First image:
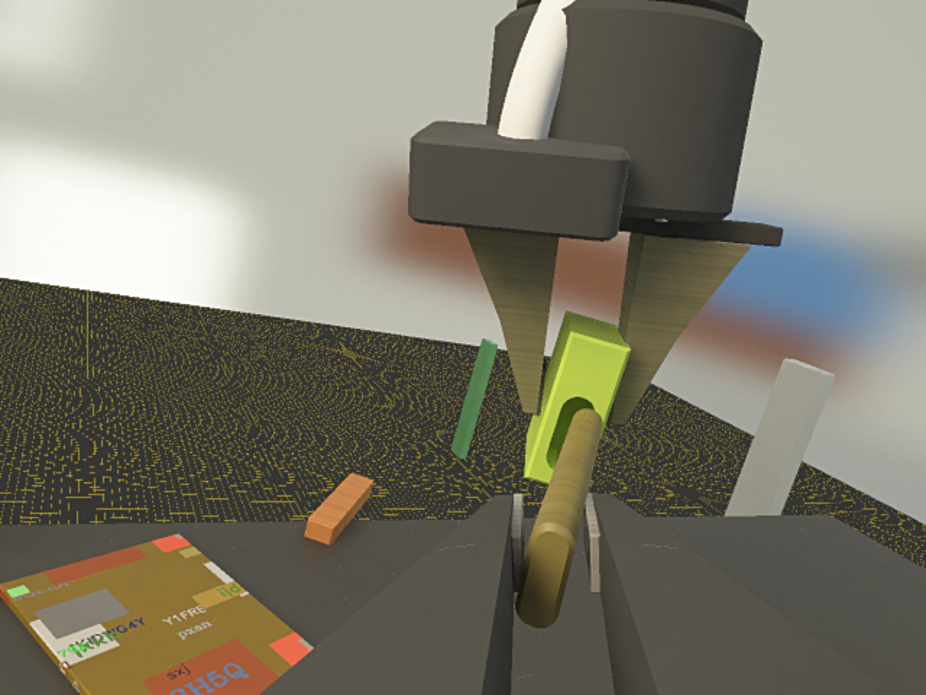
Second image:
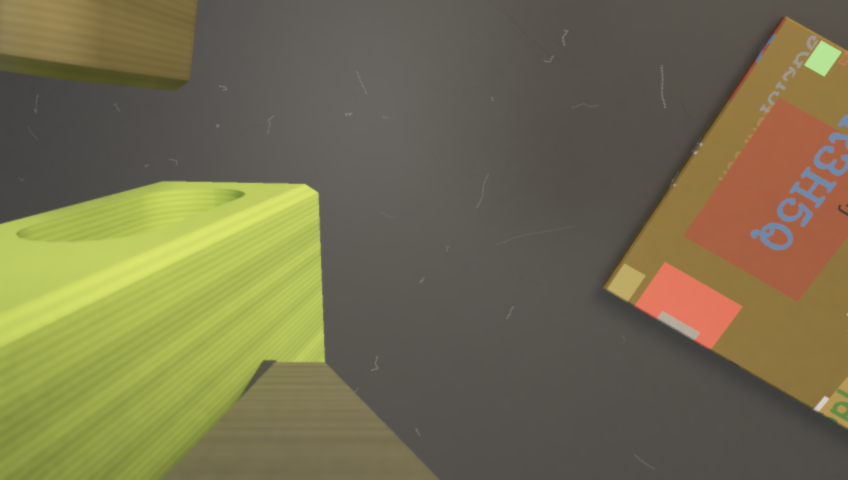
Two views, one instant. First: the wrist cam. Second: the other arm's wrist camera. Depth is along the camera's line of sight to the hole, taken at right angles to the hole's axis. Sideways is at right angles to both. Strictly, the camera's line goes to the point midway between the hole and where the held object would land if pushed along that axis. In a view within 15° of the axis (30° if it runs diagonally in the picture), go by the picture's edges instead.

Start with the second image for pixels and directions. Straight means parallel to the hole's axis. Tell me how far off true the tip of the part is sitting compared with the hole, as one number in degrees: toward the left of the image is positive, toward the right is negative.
9.3°
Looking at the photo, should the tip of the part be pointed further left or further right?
It should be pointed further right.
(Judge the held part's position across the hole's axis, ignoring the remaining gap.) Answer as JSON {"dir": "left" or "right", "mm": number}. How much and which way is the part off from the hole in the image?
{"dir": "left", "mm": 3.2}
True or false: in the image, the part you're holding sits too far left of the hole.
True
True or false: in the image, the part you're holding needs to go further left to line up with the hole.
False
